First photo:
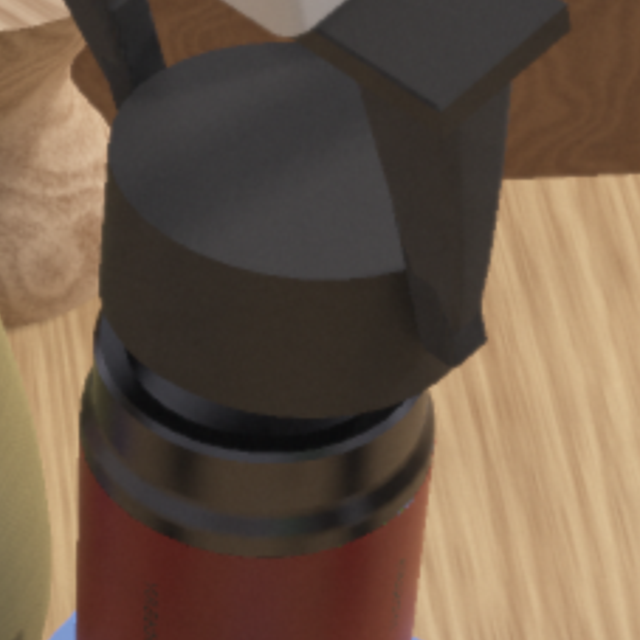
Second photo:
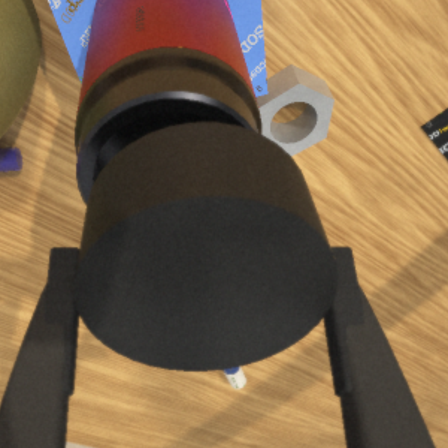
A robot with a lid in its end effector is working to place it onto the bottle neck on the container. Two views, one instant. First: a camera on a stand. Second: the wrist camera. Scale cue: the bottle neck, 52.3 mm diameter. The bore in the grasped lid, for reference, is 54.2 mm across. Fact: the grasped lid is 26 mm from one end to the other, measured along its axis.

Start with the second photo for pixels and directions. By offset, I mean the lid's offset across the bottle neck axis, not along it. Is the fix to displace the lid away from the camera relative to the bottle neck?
No
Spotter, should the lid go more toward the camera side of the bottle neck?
Yes
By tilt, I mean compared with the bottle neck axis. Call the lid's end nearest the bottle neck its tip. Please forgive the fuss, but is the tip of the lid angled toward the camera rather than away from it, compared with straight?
No
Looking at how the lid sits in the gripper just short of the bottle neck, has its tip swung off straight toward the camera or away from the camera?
Its tip has swung 4° away from the camera.
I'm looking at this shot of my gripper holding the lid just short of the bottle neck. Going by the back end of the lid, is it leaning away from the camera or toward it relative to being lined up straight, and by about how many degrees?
Toward the camera, 4°
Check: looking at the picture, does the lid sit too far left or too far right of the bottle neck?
Too far right
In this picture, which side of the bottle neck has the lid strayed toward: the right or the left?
It has strayed toward the right.
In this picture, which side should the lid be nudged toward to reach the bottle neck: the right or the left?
It should be nudged toward the left.
